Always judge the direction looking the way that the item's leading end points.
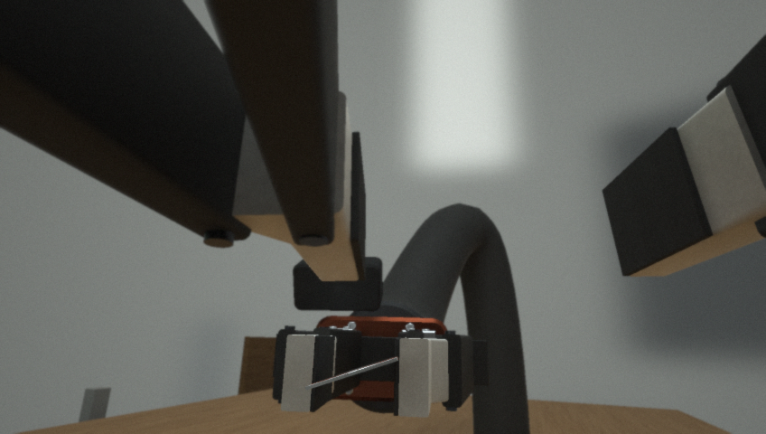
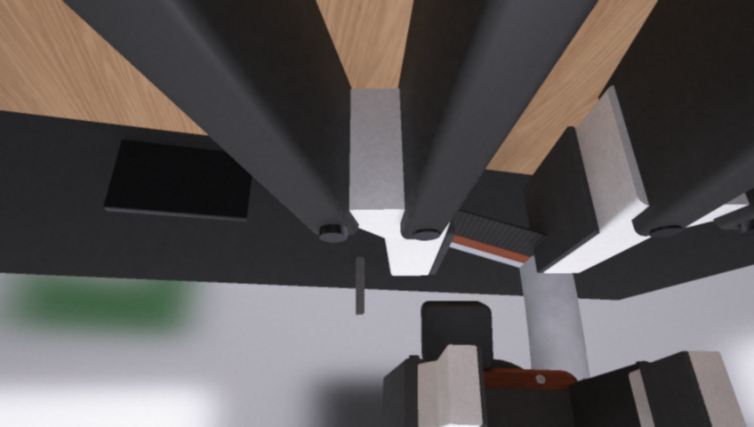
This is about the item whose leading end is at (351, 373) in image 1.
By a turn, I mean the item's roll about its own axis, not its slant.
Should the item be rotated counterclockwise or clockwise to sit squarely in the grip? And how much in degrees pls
counterclockwise, 19 degrees
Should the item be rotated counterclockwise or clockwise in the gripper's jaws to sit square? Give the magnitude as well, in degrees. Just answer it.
counterclockwise, 19 degrees
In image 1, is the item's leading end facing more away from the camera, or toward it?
toward
